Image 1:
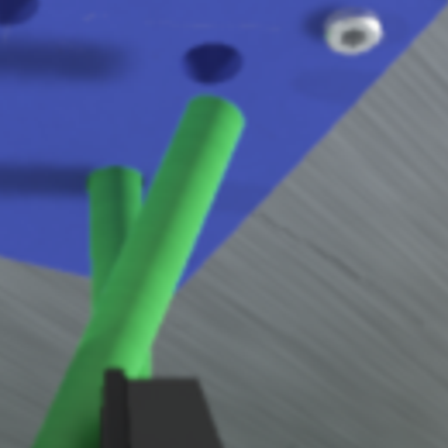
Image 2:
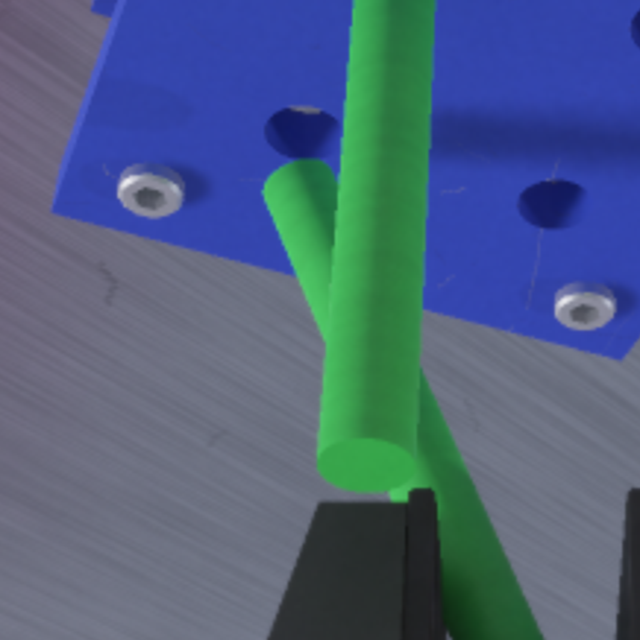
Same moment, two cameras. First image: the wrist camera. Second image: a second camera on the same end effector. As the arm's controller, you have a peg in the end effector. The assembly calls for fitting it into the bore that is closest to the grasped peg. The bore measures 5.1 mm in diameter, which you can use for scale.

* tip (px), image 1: [214, 115]
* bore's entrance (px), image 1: [211, 63]
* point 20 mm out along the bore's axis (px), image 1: [230, 280]
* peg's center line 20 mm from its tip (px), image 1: [126, 319]
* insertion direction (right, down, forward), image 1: [0.00, -0.84, 0.55]
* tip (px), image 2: [298, 184]
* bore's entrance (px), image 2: [304, 133]
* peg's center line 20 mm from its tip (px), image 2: [409, 437]
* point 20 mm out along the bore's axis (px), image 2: [279, 387]
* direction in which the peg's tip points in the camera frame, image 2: [-0.38, -0.76, 0.53]
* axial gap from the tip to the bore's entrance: 4.8 mm
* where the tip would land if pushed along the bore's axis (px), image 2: [303, 128]
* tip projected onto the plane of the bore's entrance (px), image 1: [210, 67]
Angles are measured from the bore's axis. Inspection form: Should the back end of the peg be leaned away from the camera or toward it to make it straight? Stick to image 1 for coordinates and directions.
The back end should be leaned 6° away from the camera.
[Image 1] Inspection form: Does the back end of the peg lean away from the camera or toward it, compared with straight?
The back end leans 6° toward the camera.
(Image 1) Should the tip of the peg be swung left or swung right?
It should be swung left.
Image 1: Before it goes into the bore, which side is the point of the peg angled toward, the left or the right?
It's angled toward the right.
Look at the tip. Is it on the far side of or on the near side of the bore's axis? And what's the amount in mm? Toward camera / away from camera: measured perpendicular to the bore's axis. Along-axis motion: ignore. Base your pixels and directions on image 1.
0.5 mm to the far side
